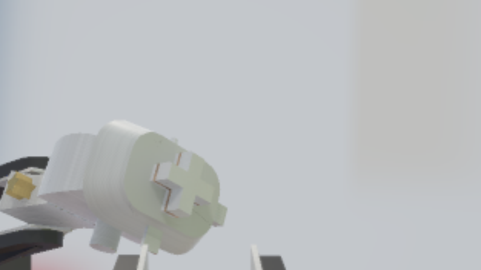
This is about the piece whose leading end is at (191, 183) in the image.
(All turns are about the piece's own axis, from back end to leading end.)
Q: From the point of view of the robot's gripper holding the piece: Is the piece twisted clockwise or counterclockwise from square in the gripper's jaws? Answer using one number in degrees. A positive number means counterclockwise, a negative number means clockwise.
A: +16
